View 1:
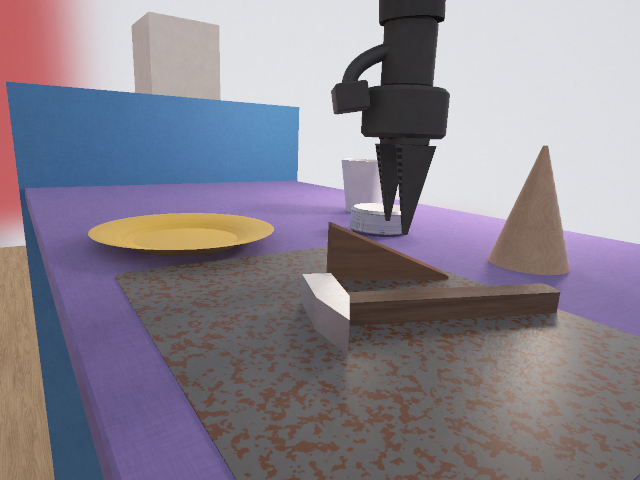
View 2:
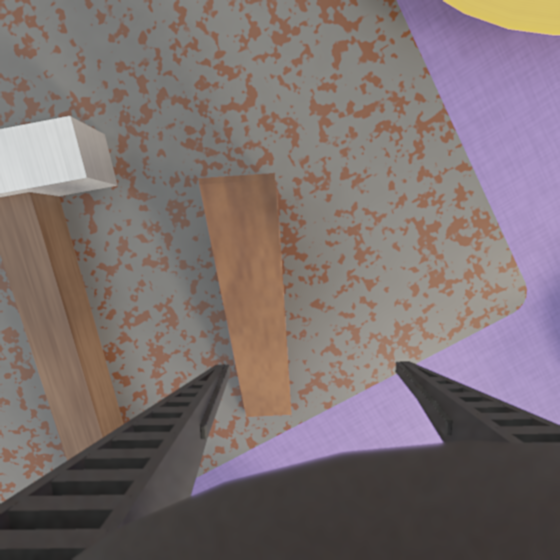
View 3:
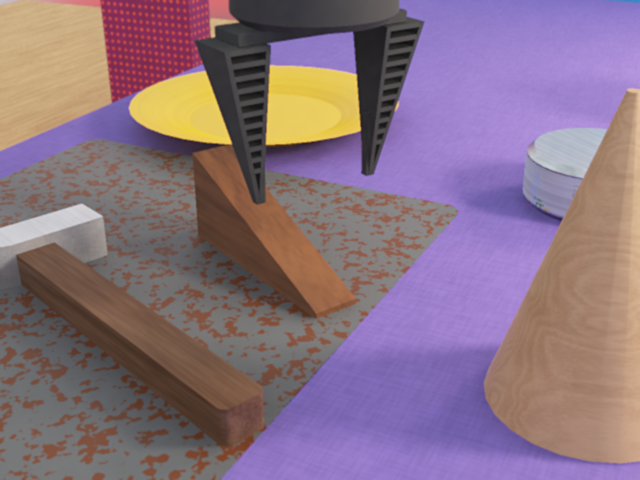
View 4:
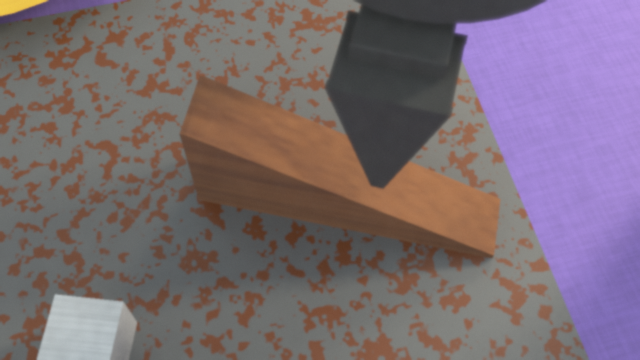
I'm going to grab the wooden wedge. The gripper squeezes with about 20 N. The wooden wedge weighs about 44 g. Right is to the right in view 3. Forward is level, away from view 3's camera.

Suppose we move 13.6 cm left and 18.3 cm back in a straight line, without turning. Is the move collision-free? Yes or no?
Yes
